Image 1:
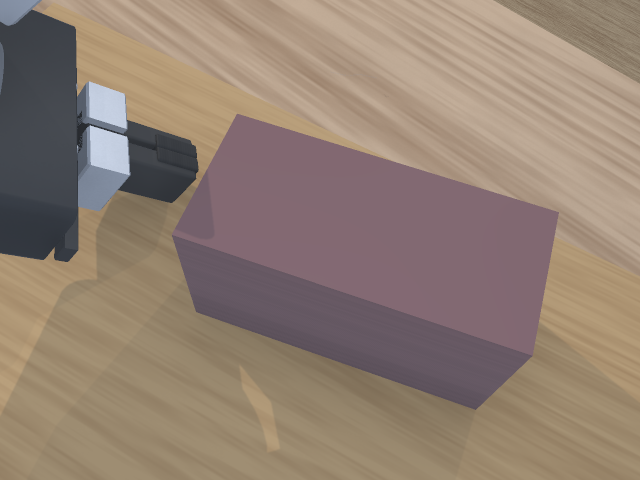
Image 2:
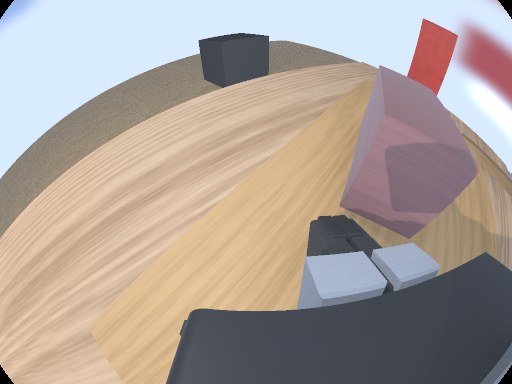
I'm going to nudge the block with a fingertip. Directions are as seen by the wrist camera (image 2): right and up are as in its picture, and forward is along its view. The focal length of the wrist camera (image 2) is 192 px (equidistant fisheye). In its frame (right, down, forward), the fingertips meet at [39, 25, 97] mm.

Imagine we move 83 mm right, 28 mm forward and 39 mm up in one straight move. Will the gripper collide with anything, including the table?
Yes.

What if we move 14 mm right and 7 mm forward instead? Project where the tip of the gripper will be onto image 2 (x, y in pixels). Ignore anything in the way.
[345, 234]

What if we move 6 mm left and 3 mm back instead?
[320, 239]

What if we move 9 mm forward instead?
[323, 234]

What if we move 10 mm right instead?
[345, 236]

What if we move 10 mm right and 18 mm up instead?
[346, 205]
